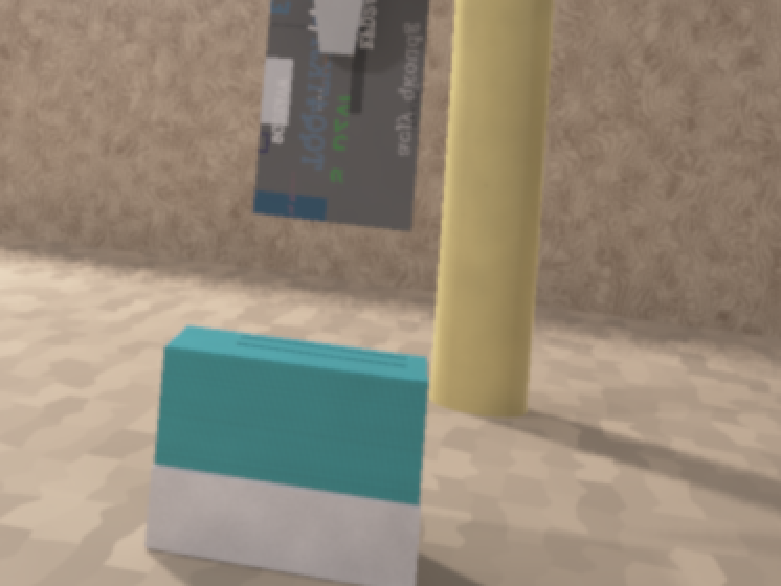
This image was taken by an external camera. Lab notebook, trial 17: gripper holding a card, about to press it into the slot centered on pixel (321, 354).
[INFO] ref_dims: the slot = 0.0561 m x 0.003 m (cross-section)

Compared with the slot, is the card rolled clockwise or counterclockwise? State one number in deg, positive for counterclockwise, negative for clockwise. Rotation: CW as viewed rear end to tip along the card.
-3
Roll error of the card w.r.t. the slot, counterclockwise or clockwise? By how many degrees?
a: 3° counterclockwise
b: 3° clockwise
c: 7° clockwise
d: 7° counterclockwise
b
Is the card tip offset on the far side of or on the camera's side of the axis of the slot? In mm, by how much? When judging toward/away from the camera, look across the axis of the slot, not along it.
Hard to tell from this view: probably between 1.0 mm to the camera's side and 15.0 mm to the far side. A closer look or another angle would help.
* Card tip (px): x=330, y=222
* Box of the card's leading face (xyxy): [256, 213, 407, 231]
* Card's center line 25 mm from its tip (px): x=336, y=149
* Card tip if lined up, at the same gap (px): x=331, y=224
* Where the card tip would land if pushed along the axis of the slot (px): x=320, y=351
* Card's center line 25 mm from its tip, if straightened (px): x=336, y=149
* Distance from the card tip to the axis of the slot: 6.5 mm
